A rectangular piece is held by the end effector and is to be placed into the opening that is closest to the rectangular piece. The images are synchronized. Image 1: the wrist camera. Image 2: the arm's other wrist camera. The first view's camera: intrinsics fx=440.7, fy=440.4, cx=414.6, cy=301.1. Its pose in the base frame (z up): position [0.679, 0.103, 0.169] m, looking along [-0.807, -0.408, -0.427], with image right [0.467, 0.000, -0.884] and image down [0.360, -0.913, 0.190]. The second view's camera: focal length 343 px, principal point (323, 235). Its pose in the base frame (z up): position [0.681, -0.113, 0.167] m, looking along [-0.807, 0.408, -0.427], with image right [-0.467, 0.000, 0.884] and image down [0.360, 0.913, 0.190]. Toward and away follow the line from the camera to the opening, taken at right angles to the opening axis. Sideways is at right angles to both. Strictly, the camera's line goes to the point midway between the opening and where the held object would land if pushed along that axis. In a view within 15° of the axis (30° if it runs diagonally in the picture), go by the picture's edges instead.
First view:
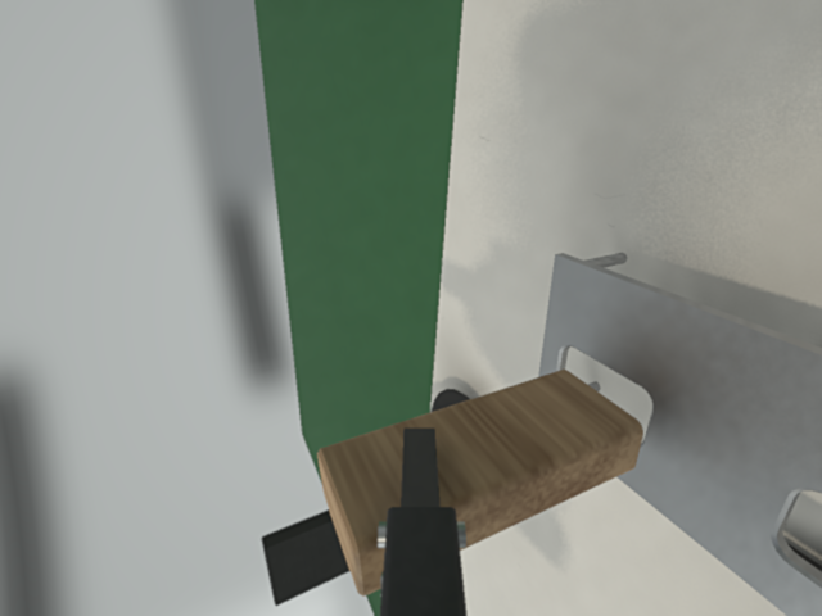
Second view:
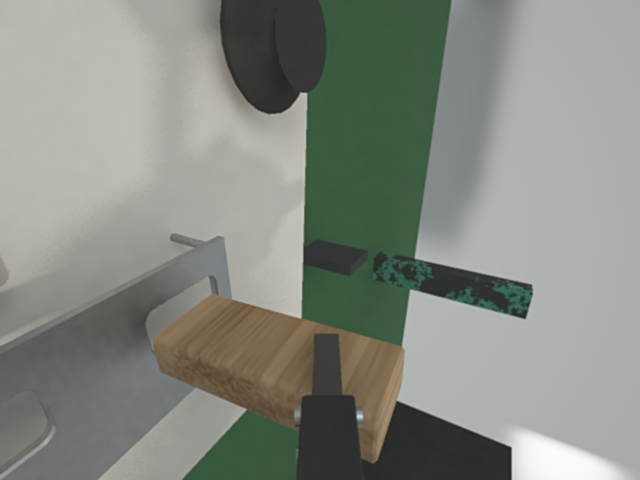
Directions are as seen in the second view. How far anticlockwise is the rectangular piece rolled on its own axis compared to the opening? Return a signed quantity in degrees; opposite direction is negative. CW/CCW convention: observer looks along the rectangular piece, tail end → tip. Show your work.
Across its tip, its midline runs from (156, 356) to (215, 309)
Matched to the opening, that would run from (156, 356) to (215, 309)
So it's rolled about 0°
Answer: 0
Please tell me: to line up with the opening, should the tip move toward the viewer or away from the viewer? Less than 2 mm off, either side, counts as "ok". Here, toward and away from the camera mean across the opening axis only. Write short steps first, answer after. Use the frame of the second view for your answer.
The second view: tip at (188, 330), opening at (187, 313)
The first view: tip at (596, 415), opening at (598, 393)
Let g be the gap along the axis, d the offset away from the second view's camera, and s the offset downward in the second view
s ≈ 7.1 mm
In the second view it looks 4.4 mm out along the axis: 0.74 g + 0.67 d - 0.02 s = 4.4
In the first view it looks 6.9 mm across the axis (down is positive): -0.99 d + 0.14 s = 6.9
Solving: g = 11.5 mm, d = -6.0 mm
Answer: Away
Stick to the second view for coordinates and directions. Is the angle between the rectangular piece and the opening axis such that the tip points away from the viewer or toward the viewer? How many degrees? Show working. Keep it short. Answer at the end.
Tip at (188, 330)
50 mm back along its center line: (276, 360)
If it were straight, that would be at (273, 367)
The difference has a component of 0.5 px away from the viewer
At about 1.05 px/mm, that's 0.5 / 1.05 = 0.5 mm
Its tail end leans asin(0.5 / 50) = 1° that way, so its tip points toward the viewer
Answer: 1° toward
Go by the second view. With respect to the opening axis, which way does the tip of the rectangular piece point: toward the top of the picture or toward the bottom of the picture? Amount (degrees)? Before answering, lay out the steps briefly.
Tip at (188, 330)
50 mm back along its center line: (276, 360)
If it were straight, that would be at (273, 367)
The difference has a component of 7.0 px toward the top of the picture
At about 2.54 px/mm, that's 7.0 / 2.54 = 2.8 mm
Its tail end leans asin(2.8 / 50) = 3° that way, so its tip points toward the bottom of the picture
Answer: 3° down
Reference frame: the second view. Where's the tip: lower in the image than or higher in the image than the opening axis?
Lower
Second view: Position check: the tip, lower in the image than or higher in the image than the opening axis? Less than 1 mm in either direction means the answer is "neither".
Lower
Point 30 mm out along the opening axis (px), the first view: (541, 416)
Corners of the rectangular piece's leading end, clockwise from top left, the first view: (563, 368), (644, 424), (633, 469), (558, 407)
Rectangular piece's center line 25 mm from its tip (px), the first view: (543, 436)
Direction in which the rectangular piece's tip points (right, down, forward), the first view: [0.91, -0.20, 0.38]
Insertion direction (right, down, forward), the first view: [0.88, -0.19, 0.43]
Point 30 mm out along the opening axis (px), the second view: (231, 331)
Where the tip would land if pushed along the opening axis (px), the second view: (172, 323)
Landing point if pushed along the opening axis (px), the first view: (617, 406)
